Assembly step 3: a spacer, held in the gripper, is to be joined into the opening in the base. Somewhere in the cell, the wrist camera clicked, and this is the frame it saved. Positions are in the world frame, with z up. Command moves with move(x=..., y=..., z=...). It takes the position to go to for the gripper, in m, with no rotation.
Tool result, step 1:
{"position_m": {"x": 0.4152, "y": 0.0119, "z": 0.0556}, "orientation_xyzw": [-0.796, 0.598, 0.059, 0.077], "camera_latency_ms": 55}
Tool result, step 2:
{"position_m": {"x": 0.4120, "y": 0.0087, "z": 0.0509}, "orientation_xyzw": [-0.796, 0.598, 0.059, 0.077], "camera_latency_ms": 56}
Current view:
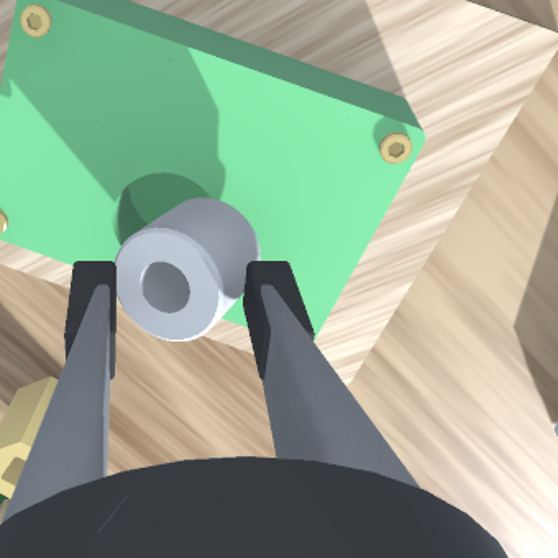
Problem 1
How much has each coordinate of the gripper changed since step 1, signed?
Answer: {"x": -0.0032, "y": -0.0032, "z": -0.0047}
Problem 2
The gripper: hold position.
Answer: move(x=0.4120, y=0.0087, z=0.0509)
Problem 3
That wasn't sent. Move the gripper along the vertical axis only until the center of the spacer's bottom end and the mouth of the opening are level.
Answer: move(x=0.4120, y=0.0087, z=0.0464)
